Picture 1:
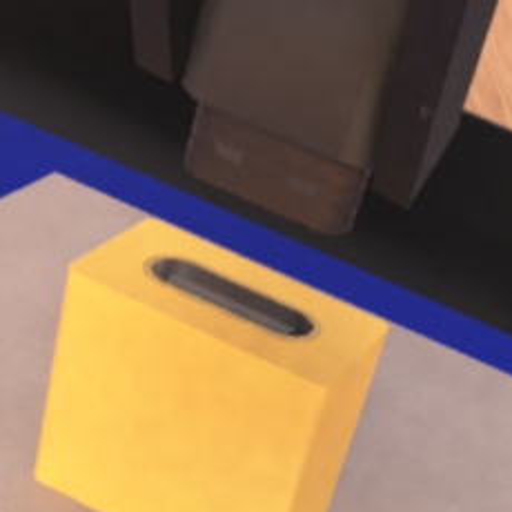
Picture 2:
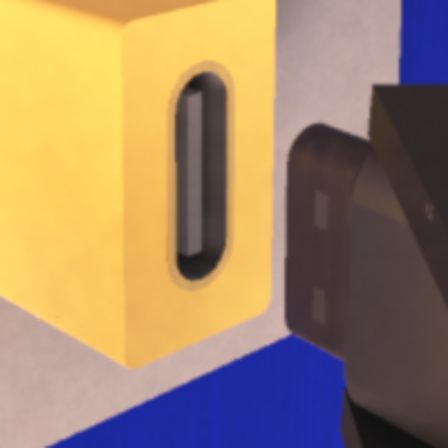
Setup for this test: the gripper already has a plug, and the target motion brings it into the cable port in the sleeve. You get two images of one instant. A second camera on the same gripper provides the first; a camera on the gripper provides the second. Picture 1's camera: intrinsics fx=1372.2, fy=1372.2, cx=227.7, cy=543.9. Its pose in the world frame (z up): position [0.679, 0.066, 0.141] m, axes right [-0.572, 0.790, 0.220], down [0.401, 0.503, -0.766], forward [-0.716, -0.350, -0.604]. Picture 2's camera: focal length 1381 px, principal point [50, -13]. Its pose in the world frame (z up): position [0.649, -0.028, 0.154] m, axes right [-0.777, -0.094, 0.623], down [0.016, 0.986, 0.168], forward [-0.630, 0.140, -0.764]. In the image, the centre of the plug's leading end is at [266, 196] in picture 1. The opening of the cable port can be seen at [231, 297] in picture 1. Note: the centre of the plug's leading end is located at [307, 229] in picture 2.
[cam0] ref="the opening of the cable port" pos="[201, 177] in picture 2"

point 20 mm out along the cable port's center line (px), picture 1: [277, 115]
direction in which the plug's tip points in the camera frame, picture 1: [-0.25, 0.74, 0.62]
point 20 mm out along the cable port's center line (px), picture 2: [390, 250]
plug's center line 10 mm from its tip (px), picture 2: [410, 276]
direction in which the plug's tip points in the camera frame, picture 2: [-0.62, -0.21, 0.76]
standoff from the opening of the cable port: 12 mm
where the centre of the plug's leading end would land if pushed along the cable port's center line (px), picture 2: [201, 187]
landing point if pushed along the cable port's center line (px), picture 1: [239, 300]
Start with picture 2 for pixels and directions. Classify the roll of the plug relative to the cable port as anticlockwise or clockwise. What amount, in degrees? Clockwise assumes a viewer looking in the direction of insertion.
3° anticlockwise
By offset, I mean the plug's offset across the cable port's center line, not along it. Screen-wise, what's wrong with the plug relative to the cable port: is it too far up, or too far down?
It's too far down on the screen.
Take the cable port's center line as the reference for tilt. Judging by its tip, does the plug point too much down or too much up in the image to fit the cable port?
up
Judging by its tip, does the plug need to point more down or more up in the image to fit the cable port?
down
